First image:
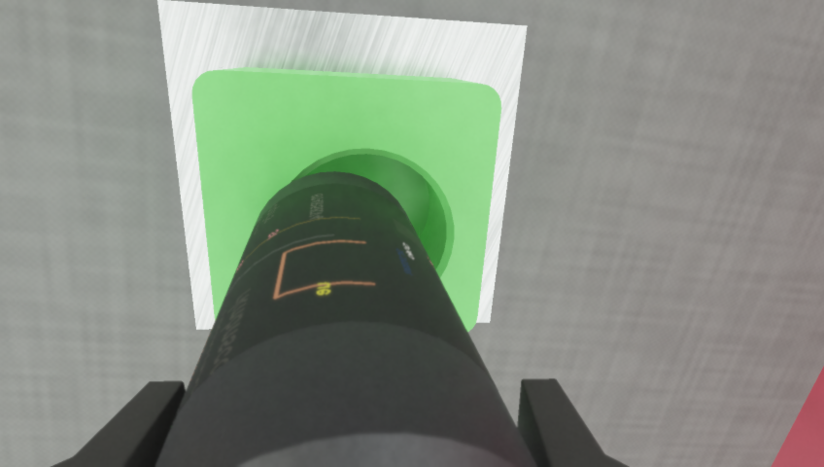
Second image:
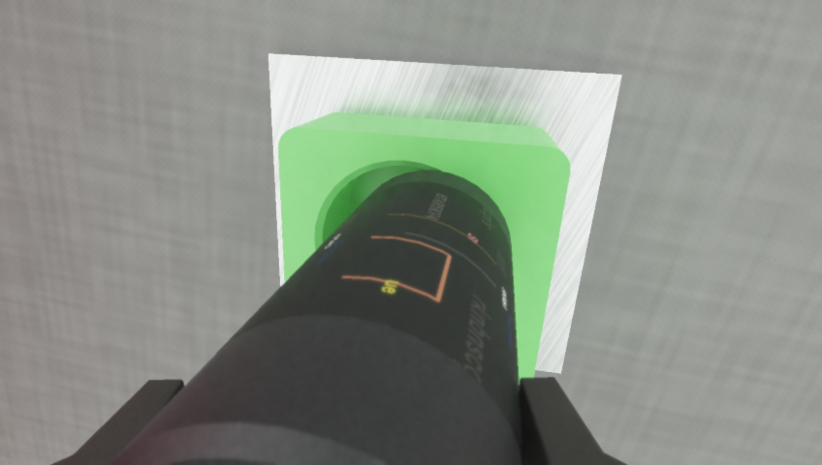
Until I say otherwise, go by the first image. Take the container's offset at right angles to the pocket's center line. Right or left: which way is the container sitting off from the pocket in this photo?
left
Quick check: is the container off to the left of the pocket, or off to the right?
It's off to the left.
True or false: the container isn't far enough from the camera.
False
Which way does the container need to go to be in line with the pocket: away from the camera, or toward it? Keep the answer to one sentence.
It needs to go toward the camera.
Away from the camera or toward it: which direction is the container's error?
Away from the camera.
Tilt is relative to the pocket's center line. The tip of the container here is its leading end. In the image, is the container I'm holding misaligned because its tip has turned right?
No
